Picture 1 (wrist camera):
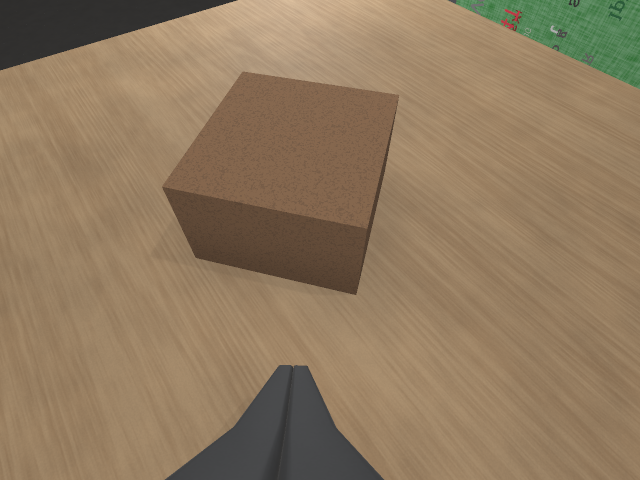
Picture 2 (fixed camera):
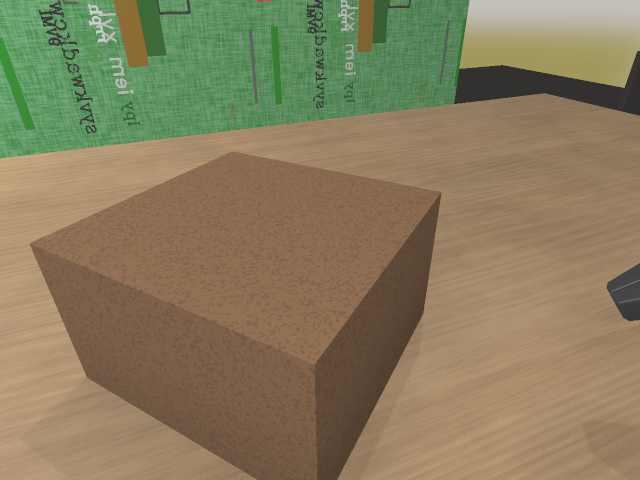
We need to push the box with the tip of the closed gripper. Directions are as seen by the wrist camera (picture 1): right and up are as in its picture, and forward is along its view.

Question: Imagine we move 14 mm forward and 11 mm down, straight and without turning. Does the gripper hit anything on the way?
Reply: No.

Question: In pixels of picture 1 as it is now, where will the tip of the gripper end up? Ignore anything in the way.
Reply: (295, 386)

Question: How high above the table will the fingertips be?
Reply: 23 mm

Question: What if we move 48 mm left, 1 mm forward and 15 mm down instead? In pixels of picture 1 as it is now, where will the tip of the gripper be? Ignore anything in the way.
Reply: (167, 410)

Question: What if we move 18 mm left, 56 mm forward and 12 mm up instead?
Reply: (267, 312)

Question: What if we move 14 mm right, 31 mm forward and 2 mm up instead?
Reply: (329, 345)
